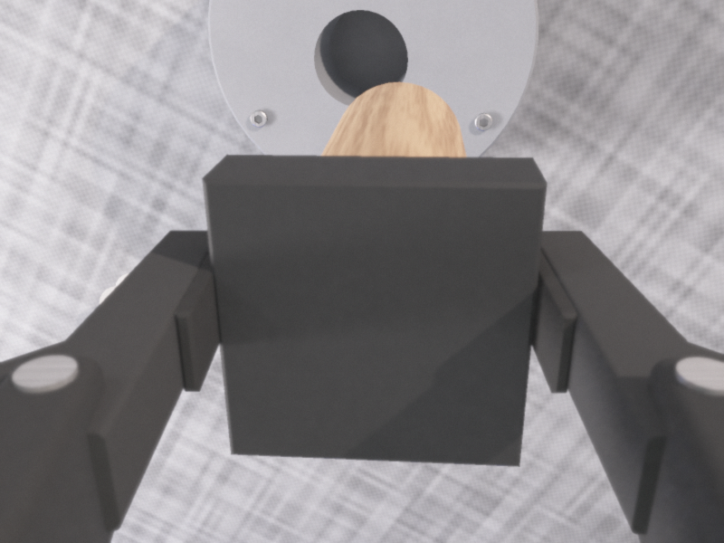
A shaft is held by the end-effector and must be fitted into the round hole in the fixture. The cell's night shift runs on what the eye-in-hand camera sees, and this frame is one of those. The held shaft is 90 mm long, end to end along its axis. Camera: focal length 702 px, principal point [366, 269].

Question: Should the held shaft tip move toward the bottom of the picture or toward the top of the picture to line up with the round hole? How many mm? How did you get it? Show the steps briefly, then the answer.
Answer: Tip at [398, 147], round hole at [360, 60]
Gap along the axis ≈ 68.9 mm
Pushed straight in, it lands at [412, 93]
Its miss has a component of 32.5 px toward the bottom of the picture
Scale that way ≈ 3.21 px/mm
Offset = 32.5 / 3.21 = 10.1 mm
Answer: up, 10.1 mm
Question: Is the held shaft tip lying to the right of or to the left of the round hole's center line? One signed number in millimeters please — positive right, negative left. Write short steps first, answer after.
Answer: Tip at [398, 147], round hole at [360, 60]
Gap along the axis ≈ 68.9 mm
Pushed straight in, it lands at [412, 93]
Its miss has a component of 52.0 px right
Scale that way ≈ 3.12 px/mm
Offset = 52.0 / 3.12 = 16.7 mm
Answer: 16.7
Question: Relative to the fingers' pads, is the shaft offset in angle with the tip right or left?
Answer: right
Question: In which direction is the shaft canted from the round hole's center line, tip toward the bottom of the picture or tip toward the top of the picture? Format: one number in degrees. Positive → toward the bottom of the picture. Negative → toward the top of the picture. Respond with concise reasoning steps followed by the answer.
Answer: Tip at [398, 147]
50 mm back along its center line: [388, 218]
If it were straight, that would be at [379, 221]
The difference has a component of 3.9 px toward the top of the picture
At about 5.63 px/mm, that's 3.9 / 5.63 = 0.7 mm
Its back end leans asin(0.7 / 50) = 1° that way, so its tip points toward the bottom of the picture
Answer: 1
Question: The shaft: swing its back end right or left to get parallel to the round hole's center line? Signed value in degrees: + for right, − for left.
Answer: -2
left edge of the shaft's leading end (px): [335, 146]
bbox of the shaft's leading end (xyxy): [335, 82, 462, 207]
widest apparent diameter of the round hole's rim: 98 px
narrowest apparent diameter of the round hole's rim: 93 px
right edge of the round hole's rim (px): [408, 60]
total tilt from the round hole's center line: 2°
